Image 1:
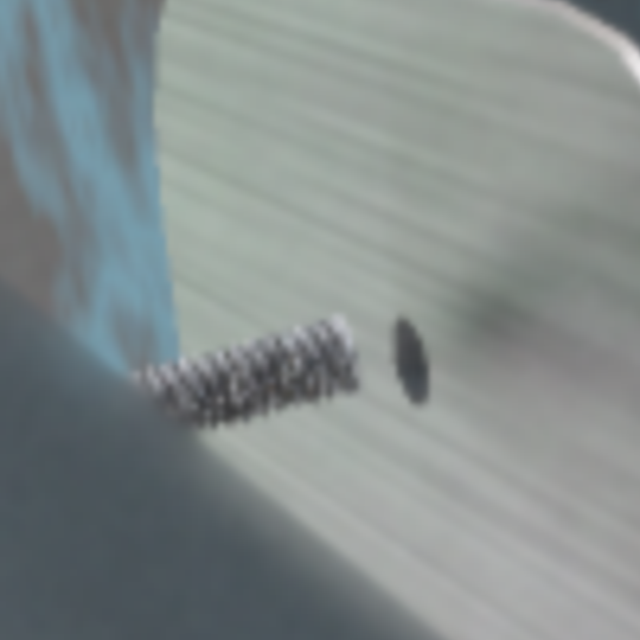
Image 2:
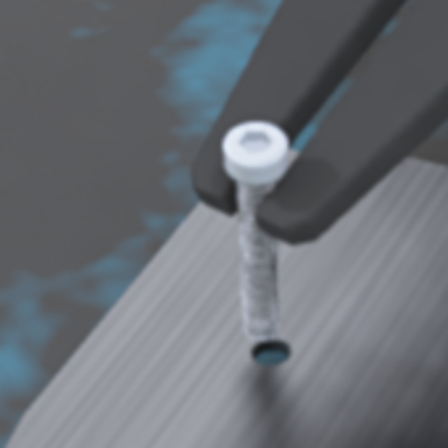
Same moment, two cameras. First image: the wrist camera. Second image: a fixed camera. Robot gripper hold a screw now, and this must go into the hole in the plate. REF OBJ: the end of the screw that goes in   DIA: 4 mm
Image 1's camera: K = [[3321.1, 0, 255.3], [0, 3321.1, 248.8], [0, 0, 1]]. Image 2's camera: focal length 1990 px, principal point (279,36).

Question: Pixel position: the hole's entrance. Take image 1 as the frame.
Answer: (410,361)
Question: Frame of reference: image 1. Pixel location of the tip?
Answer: (350,353)
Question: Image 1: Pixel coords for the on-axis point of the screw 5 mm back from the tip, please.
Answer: (250,380)
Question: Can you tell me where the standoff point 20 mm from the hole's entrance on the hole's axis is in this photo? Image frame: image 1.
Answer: (17,448)
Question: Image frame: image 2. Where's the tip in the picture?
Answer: (261,327)
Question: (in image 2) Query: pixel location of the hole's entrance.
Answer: (271,352)
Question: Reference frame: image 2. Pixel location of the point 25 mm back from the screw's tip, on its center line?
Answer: (256,163)
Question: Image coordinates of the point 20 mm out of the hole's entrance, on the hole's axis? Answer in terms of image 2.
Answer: (263,204)
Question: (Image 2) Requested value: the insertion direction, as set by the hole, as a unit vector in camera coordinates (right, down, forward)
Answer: [0.04, 0.85, 0.53]
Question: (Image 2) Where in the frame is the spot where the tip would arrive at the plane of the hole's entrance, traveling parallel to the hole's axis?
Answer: (262,349)
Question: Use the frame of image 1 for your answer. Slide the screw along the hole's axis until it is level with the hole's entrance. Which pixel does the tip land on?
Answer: (408,340)
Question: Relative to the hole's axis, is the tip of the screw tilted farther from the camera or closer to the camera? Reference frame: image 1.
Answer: Closer
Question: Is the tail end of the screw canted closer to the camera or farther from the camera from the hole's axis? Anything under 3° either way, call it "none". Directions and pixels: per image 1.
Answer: Farther
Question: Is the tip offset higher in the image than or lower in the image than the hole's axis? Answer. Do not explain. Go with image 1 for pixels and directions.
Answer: Higher
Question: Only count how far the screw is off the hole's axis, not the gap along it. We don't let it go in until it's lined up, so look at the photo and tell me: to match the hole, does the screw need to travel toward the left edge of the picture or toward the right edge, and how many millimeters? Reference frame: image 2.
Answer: Toward the right edge, 1 mm
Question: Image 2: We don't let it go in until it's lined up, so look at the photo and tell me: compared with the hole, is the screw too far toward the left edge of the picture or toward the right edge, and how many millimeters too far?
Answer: Toward the left edge, 1 mm
